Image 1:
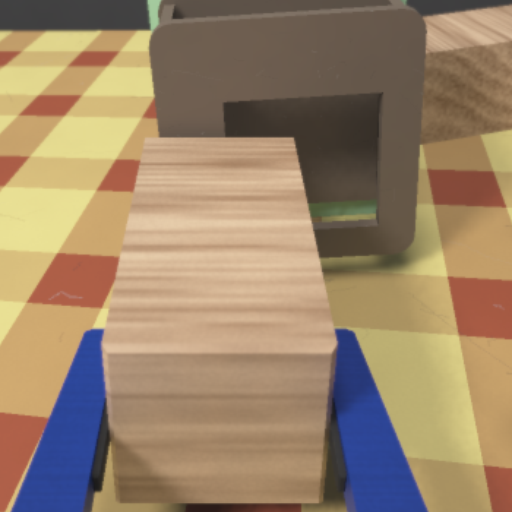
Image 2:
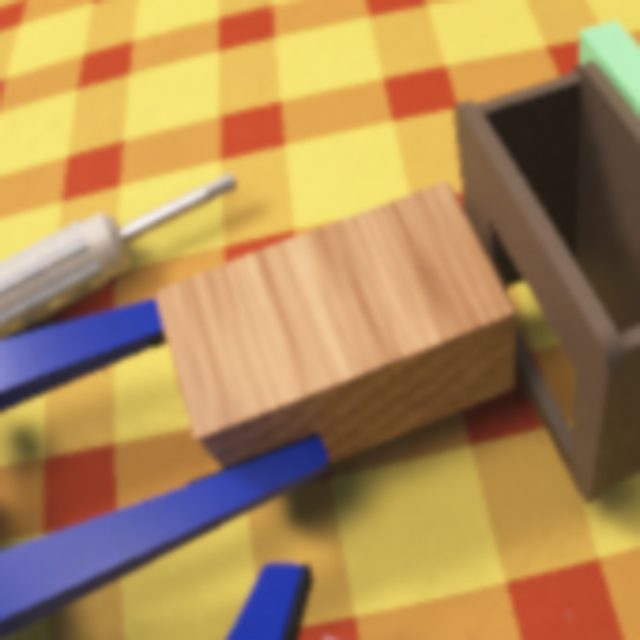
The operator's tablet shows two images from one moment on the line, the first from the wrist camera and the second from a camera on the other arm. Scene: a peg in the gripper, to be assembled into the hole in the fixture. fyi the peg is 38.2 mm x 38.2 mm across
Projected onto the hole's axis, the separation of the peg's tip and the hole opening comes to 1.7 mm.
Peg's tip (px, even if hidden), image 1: (219, 198)
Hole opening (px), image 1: (303, 166)
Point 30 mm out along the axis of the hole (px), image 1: (319, 234)
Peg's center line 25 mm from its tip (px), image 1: (219, 256)
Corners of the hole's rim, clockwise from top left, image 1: (222, 102), (382, 92), (378, 225), (232, 234)
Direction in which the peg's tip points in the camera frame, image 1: [0.00, -0.40, 0.92]
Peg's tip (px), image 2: (484, 286)
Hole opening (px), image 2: (531, 343)
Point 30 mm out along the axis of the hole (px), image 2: (404, 395)
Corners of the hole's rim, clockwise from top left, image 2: (489, 219), (576, 373), (570, 458), (497, 321)
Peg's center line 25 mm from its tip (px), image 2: (387, 324)
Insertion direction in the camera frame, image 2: [0.91, -0.35, 0.22]
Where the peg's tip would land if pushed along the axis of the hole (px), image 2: (490, 284)
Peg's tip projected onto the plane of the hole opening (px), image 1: (219, 195)
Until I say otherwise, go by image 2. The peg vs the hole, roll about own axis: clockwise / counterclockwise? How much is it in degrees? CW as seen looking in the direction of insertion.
4° clockwise
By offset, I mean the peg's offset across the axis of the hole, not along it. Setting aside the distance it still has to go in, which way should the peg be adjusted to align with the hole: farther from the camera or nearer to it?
Nearer
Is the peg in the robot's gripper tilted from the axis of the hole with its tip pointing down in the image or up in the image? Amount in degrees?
0°
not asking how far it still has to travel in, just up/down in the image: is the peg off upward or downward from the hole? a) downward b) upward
b
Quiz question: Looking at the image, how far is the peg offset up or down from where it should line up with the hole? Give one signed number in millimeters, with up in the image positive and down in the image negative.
+16.1 mm
